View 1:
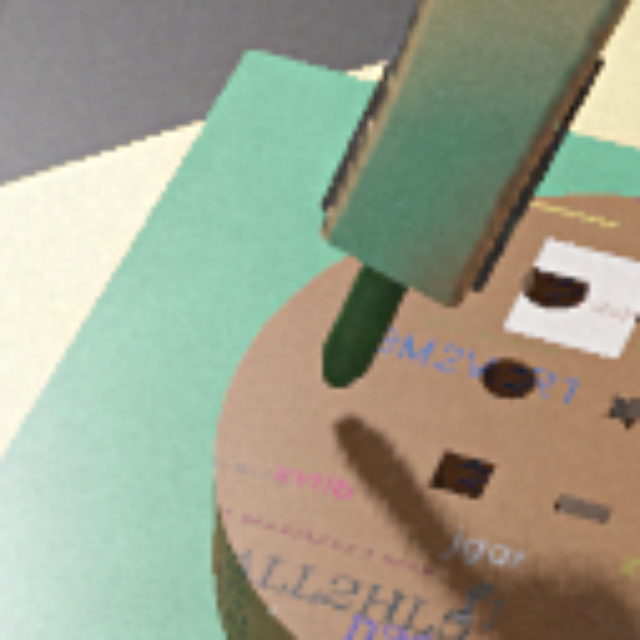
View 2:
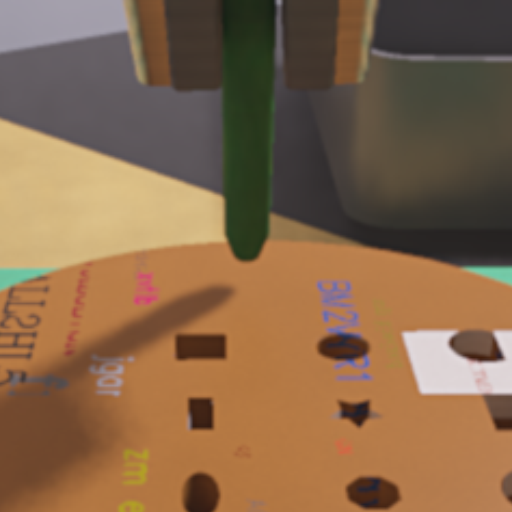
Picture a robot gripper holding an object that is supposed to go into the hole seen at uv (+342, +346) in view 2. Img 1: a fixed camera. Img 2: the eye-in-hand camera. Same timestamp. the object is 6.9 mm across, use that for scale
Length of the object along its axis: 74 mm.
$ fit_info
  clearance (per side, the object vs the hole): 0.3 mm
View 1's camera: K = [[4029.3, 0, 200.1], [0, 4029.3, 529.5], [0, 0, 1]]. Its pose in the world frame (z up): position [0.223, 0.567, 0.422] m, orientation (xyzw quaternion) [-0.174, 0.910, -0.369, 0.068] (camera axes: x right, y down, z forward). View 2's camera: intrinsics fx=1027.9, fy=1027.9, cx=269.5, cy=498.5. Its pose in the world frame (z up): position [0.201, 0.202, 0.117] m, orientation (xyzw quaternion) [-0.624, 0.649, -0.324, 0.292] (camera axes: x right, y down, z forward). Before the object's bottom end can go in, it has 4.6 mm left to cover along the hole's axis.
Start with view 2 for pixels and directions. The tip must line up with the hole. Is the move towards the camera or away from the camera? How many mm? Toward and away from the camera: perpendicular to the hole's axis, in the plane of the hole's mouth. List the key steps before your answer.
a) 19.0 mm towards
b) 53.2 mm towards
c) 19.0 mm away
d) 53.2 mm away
View 2: tip at (246, 253), hole at (342, 346)
View 1: tip at (336, 376), hole at (509, 378)
Let g be the gap along the axis, d the offset away from view 2's camera, and s the offset to the right in view 2
s ≈ -14.6 mm
In view 2 it looks 13.0 mm out along the axis: 0.87 g + 0.49 d + 0.03 s = 13.0
In view 1 it looks -23.0 mm across the axis (right is positive): -0.94 d + 0.35 s = -23.0
Solving: g = 4.7 mm, d = 19.0 mm
Answer: a
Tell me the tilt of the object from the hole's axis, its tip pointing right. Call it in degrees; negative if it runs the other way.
-1
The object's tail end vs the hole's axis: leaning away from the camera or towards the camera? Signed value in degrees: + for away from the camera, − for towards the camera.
-17
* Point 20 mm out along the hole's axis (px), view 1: (518, 268)
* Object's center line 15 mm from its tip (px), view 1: (370, 306)
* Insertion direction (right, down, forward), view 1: [-0.01, 0.70, 0.72]
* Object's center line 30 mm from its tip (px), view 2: (248, 74)
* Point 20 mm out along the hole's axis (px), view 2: (353, 210)
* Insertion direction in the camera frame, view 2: [-0.03, 0.78, 0.62]
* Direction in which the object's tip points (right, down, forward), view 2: [-0.03, 0.57, 0.82]
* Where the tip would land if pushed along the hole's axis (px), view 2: (246, 280)
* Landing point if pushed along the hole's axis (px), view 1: (335, 401)
